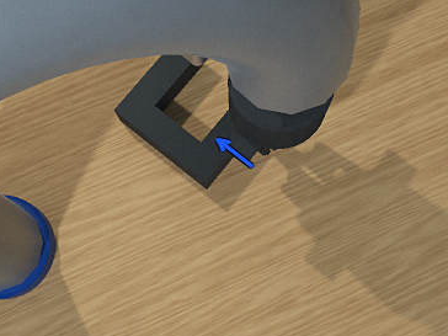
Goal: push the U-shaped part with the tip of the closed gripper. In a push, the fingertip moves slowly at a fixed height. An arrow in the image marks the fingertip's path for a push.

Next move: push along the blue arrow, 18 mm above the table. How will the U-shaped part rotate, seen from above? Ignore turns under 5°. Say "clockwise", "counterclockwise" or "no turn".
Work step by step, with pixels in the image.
The push goes from (251, 165) to (218, 139).
In the image, it goes mostly left.
The center of mass is at (188, 118).
The push's line passes through the center of mass.
Pushing left, through the center of mass, slides it with almost no turn.
Answer: no turn
